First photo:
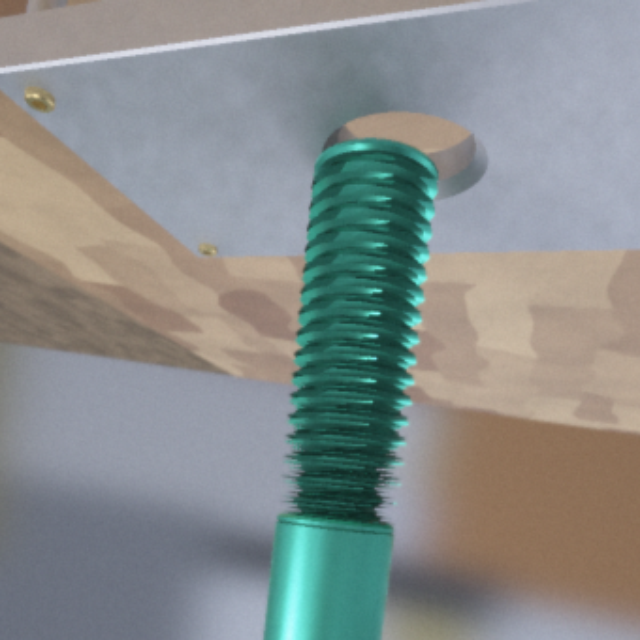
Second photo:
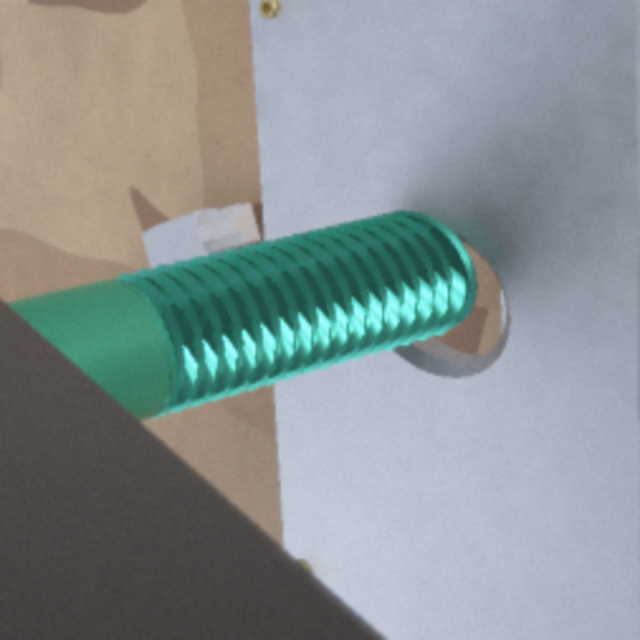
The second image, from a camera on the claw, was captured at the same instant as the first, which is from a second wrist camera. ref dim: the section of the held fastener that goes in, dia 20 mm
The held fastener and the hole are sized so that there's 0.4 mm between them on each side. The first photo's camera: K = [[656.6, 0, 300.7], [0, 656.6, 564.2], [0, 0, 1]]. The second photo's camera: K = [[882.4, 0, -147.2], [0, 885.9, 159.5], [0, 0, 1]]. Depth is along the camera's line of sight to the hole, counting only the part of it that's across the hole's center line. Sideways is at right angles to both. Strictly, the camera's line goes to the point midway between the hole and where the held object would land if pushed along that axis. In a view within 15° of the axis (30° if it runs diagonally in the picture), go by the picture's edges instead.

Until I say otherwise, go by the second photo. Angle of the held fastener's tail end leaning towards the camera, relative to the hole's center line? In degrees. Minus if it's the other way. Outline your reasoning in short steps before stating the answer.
If it were straight, the held fastener would be seen about 41° from end-on
It's seen about 42° from end-on
Its tail end leans 42 - 41 = 1° further from the camera, so its leading end points nearer to the camera
Answer: -1
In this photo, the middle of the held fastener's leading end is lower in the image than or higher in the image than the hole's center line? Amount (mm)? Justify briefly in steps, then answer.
Leading end at [420, 270], hole at [428, 298]
Gap along the axis ≈ 0.3 mm
Pushed straight in, it lands at [421, 270]
Its miss has a component of 30.2 px toward the top of the picture
Scale that way ≈ 6.75 px/mm
Offset = 30.2 / 6.75 = 4.5 mm
Answer: Higher, 4.5 mm
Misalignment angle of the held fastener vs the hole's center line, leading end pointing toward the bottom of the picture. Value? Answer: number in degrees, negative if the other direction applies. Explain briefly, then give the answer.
Leading end at [420, 270]
50 mm back along its center line: [156, 339]
If it were straight, that would be at [160, 341]
The difference has a component of 2.7 px toward the top of the picture
At about 7.49 px/mm, that's 2.7 / 7.49 = 0.4 mm
Its tail end leans asin(0.4 / 50) = 0° that way
Answer: 0
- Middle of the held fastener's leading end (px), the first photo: [376, 170]
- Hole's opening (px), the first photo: [403, 163]
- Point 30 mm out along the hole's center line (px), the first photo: [378, 364]
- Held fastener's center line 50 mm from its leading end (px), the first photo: [338, 494]
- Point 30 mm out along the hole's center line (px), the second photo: [281, 341]
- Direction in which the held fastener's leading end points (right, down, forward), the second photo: [0.94, -0.16, 0.31]
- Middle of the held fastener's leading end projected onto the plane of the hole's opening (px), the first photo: [376, 168]
